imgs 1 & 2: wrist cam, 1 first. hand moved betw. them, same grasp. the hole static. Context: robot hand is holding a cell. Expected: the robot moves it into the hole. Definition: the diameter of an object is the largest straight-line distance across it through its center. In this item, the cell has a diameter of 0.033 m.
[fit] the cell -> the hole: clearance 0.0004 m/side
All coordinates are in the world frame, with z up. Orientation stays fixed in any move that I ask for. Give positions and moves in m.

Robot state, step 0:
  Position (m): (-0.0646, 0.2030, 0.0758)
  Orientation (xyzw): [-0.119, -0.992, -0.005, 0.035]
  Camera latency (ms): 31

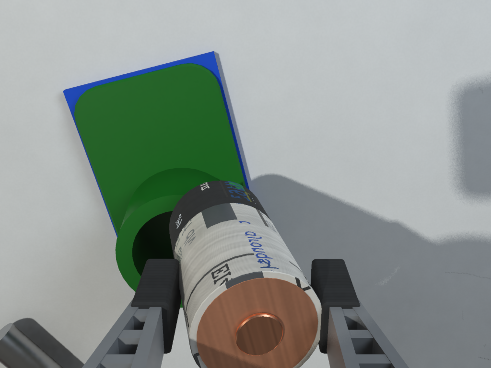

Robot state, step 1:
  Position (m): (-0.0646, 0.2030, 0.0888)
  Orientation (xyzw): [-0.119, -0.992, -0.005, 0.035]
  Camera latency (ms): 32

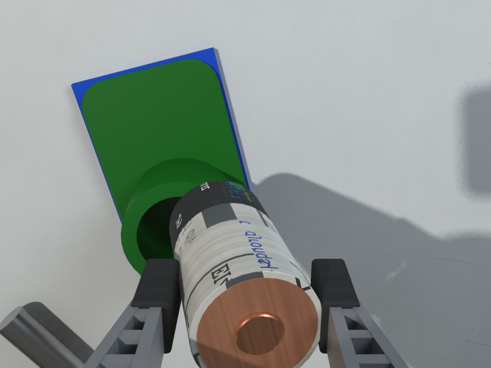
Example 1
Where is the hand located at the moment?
(-0.0646, 0.2030, 0.0888)
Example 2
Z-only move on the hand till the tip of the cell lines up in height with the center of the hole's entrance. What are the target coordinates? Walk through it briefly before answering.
Now at (-0.0646, 0.2030, 0.0888)
Move by (0.0000, 0.0000, -0.0182)
x: -0.0646 + 0.0000 = -0.0646
y: 0.2030 + 0.0000 = 0.2030
z: 0.0888 - 0.0182 = 0.0706
Answer: (-0.0646, 0.2030, 0.0706)
